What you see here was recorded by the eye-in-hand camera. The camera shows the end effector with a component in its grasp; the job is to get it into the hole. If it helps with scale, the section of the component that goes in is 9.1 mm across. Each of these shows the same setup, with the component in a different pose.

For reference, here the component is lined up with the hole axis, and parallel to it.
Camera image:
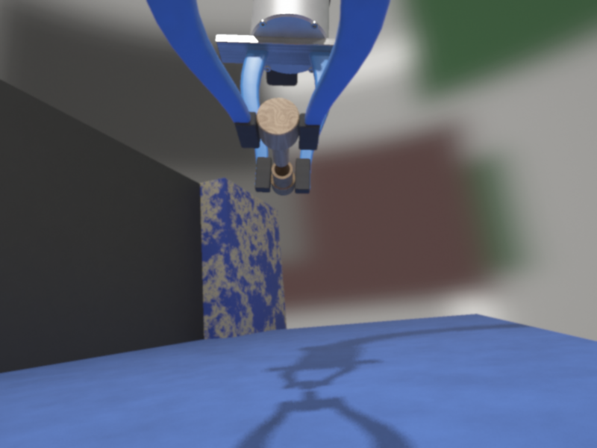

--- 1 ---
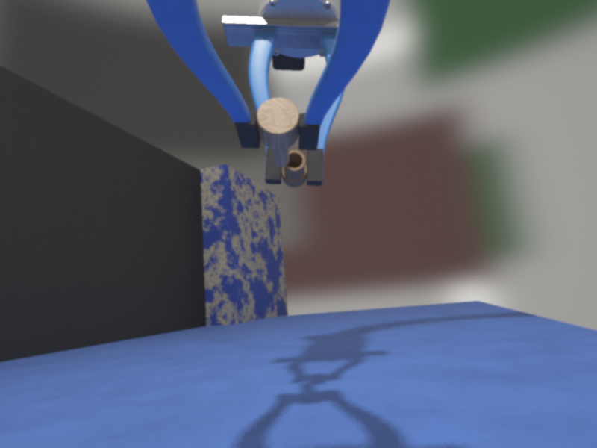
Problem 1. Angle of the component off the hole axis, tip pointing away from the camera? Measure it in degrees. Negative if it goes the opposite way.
-3
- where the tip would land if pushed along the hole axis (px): [281, 161]

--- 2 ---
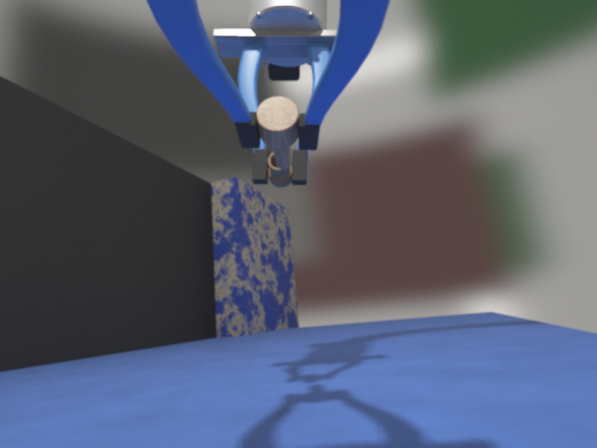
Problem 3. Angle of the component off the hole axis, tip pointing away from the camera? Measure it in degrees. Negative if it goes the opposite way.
-4
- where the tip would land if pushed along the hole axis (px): [284, 170]

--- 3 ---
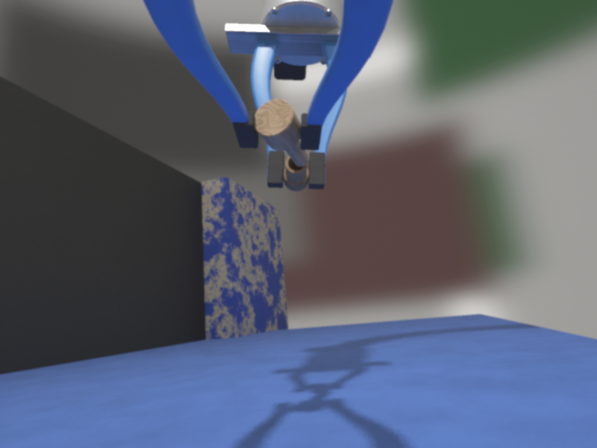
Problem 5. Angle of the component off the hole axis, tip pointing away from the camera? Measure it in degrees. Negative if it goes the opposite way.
0
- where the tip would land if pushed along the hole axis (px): [302, 162]

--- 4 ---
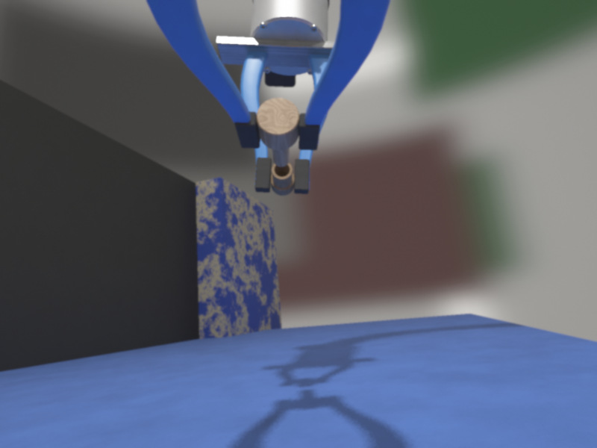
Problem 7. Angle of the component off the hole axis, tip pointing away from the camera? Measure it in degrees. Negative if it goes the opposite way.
0
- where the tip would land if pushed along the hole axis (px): [282, 171]

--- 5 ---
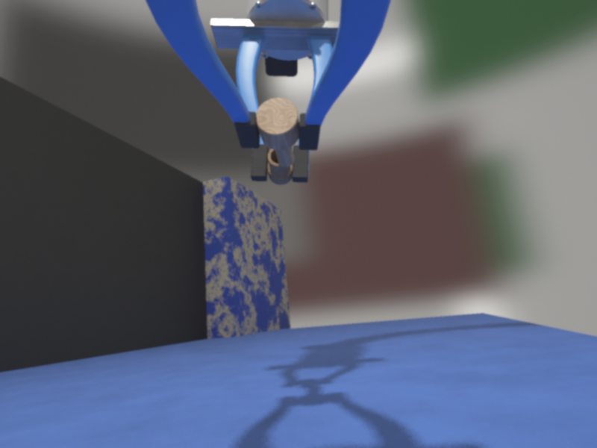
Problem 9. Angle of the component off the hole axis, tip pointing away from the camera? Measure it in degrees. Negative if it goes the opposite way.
-1
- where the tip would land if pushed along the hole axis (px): [286, 160]

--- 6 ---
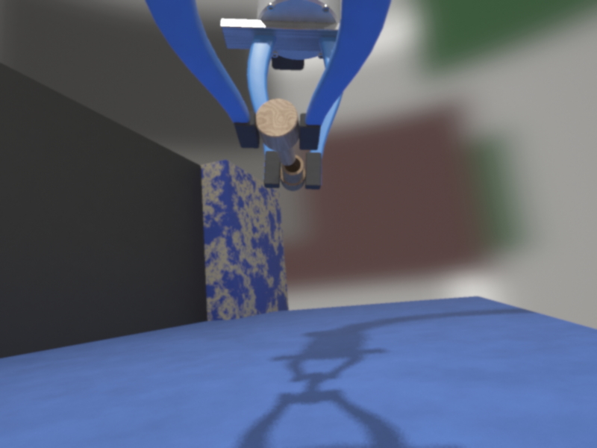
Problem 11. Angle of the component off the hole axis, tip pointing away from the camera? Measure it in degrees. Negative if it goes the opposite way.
-1
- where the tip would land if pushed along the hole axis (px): [287, 160]

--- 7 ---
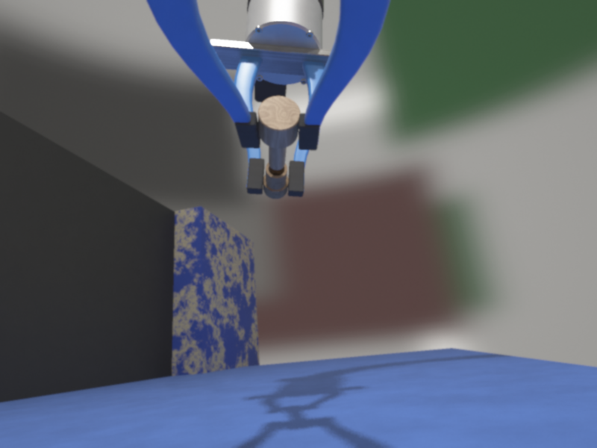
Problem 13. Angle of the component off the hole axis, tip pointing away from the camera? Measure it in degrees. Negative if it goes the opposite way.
0
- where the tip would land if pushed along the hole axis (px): [276, 168]
